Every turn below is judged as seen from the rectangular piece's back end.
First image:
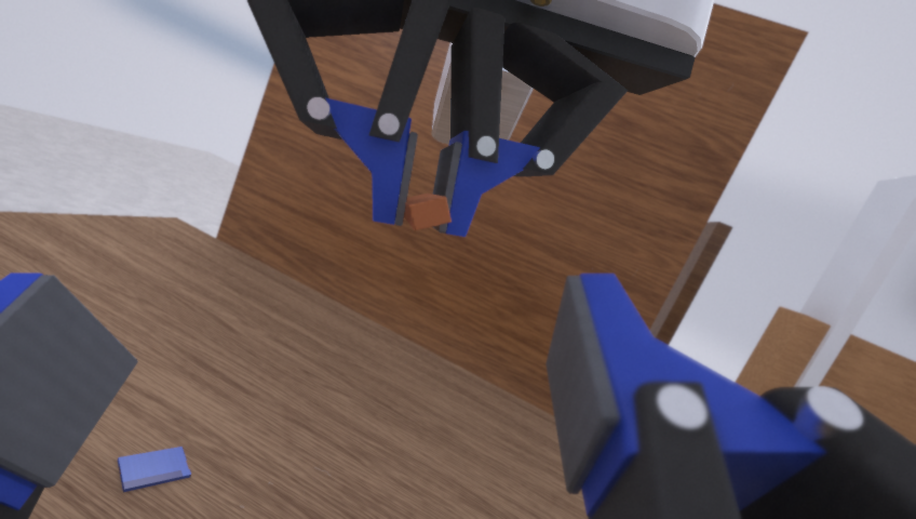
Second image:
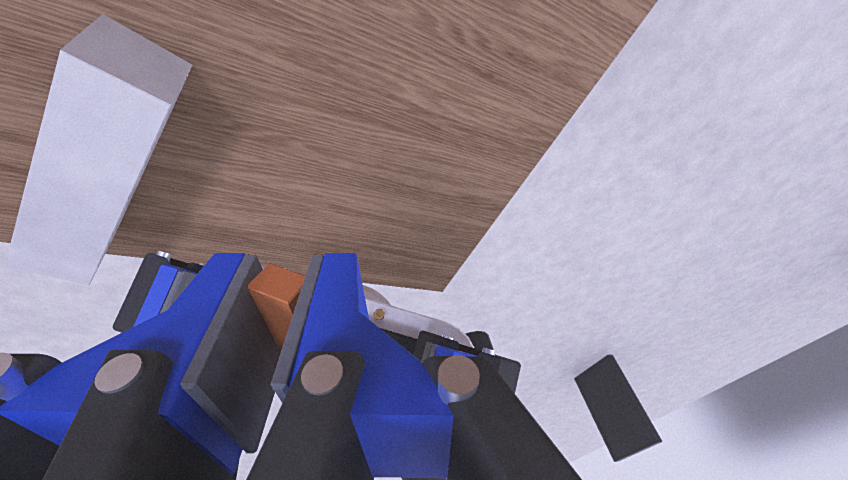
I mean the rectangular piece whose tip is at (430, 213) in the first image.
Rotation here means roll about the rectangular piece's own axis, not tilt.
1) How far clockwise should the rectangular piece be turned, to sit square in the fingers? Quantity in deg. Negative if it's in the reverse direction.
-23
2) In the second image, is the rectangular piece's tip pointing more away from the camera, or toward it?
Away
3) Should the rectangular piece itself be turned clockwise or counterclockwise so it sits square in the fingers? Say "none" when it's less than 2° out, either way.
Counterclockwise
